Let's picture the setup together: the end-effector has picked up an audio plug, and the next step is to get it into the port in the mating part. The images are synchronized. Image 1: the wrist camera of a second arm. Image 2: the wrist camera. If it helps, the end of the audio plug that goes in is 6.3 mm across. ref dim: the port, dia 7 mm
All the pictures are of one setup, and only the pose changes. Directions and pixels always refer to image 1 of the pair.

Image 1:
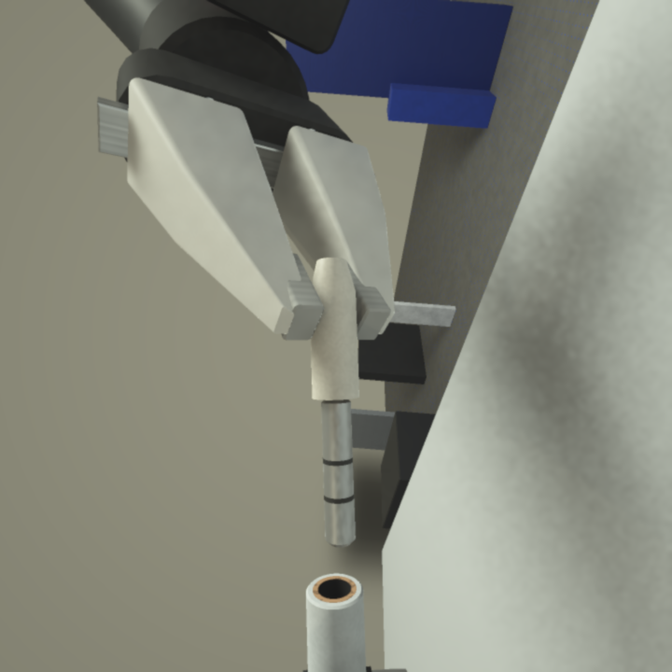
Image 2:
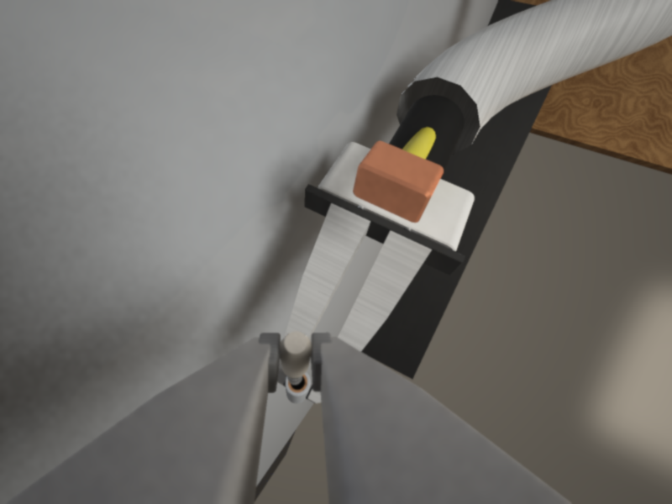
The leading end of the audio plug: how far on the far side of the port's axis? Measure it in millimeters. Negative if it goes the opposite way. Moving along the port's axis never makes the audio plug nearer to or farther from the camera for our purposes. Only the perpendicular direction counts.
0.2
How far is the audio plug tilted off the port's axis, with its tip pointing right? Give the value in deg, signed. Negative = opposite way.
0
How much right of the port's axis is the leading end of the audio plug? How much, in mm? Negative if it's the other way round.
1.5
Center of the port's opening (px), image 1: (334, 588)

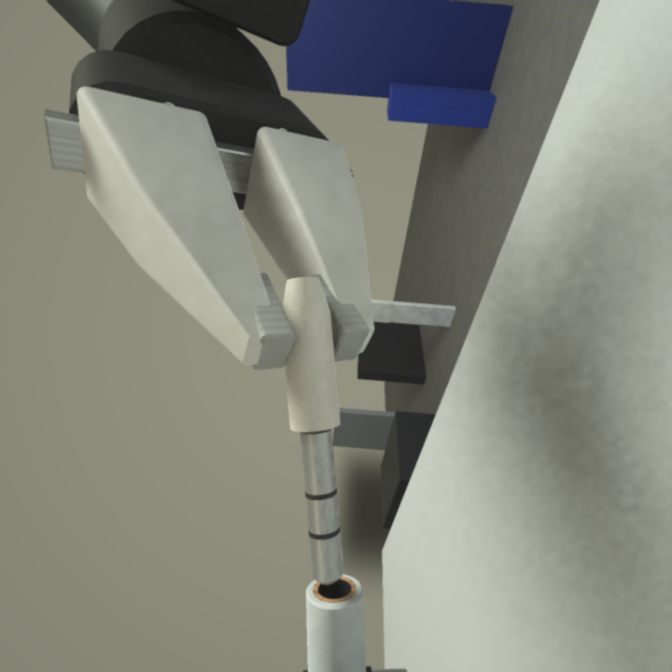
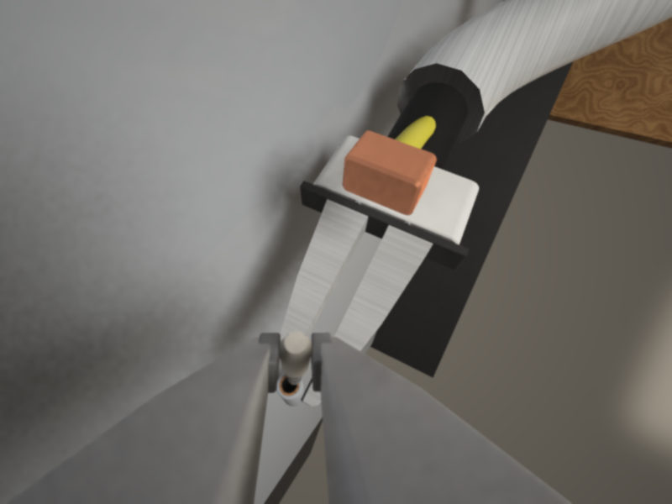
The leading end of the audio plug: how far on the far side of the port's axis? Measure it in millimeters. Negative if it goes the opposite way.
-3.4
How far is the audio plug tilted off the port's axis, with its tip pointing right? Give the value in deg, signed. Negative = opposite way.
3
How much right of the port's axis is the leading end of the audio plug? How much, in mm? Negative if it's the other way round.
-1.2
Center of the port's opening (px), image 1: (334, 588)

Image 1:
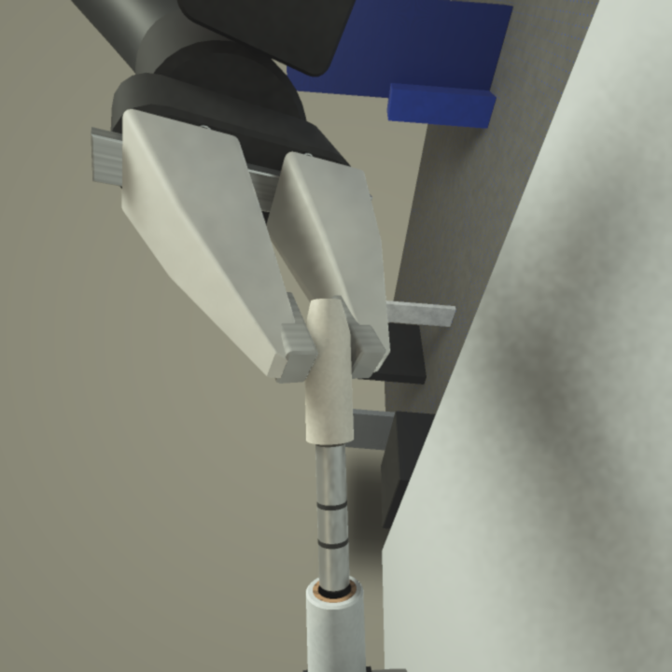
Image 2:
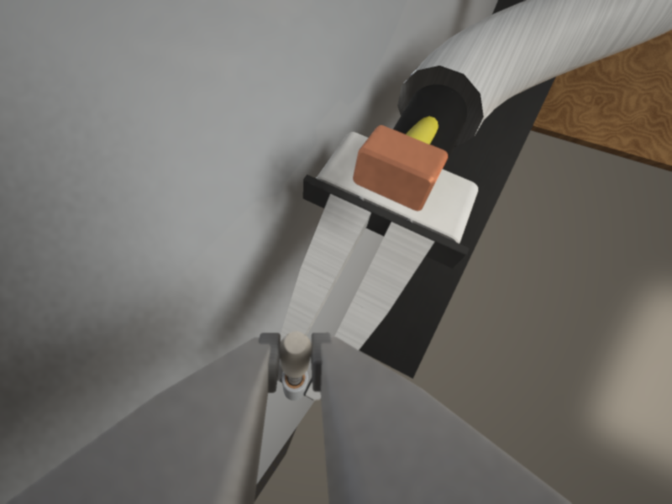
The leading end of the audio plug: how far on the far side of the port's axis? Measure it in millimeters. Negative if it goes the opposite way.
0.0
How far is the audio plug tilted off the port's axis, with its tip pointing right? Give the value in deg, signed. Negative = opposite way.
0
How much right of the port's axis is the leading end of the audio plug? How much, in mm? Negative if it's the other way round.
0.0
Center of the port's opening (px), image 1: (334, 588)

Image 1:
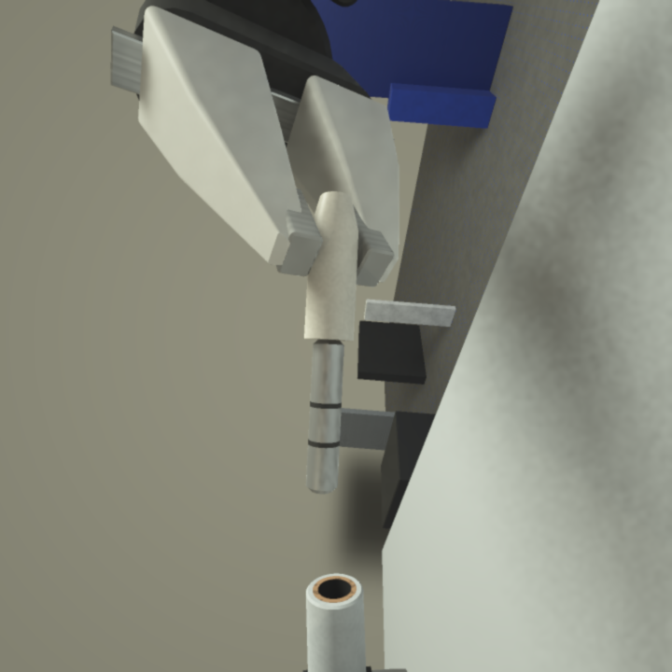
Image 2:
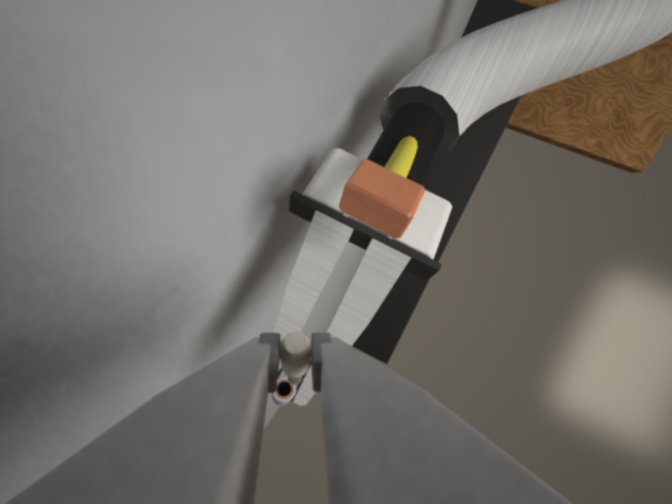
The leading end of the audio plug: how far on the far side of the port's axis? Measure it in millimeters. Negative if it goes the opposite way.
-4.1
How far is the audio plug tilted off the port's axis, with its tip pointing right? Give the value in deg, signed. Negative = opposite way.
-5
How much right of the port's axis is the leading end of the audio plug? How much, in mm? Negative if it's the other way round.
-2.1
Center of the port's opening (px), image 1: (334, 588)

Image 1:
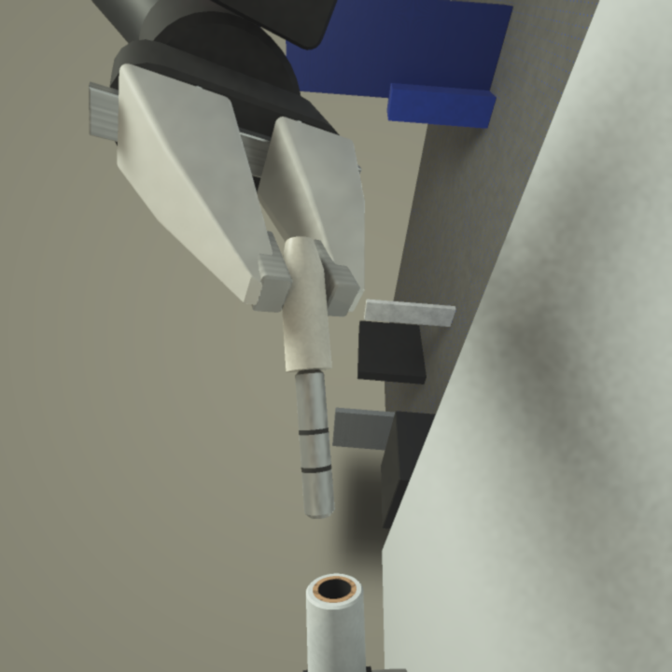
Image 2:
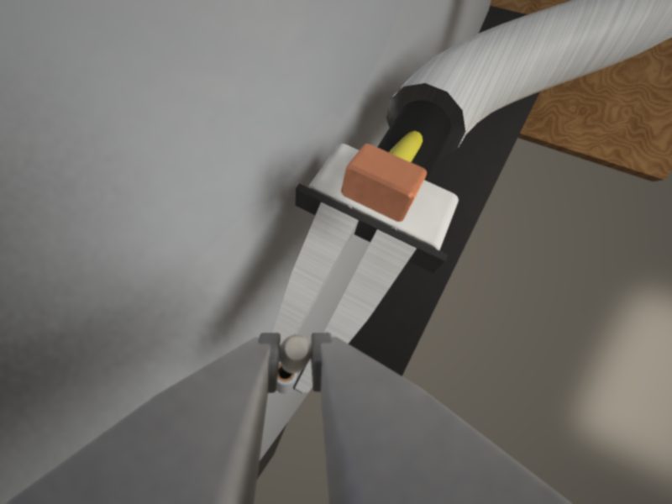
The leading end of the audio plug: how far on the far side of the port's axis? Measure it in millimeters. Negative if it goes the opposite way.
-1.2
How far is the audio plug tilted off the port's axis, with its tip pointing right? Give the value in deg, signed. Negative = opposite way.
3
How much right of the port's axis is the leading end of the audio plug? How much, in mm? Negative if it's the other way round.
-2.6
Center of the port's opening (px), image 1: (334, 588)

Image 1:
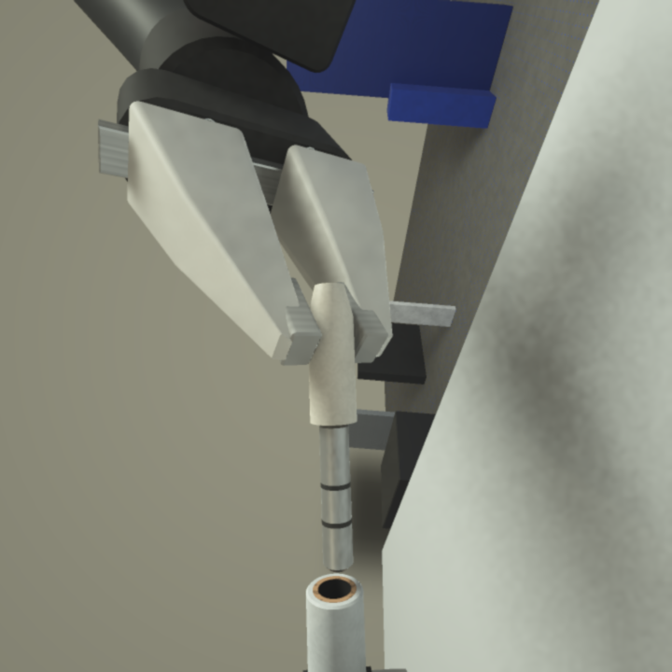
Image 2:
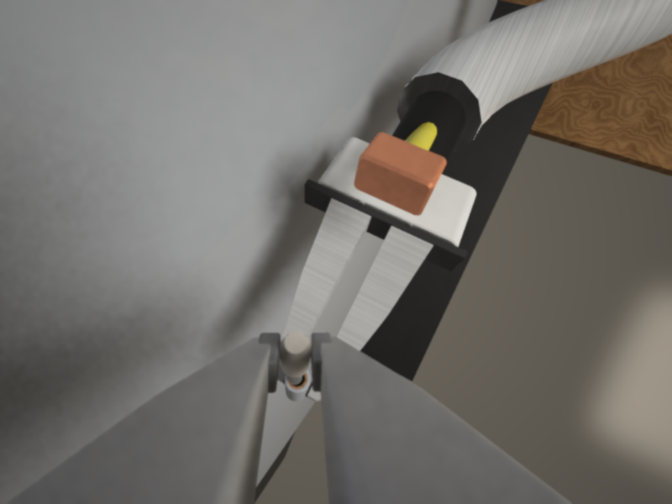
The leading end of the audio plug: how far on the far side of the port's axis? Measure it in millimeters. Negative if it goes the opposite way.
0.8
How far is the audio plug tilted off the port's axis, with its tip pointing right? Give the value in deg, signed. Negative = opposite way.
0
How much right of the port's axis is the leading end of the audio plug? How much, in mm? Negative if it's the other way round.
0.9
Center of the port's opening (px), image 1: (334, 588)
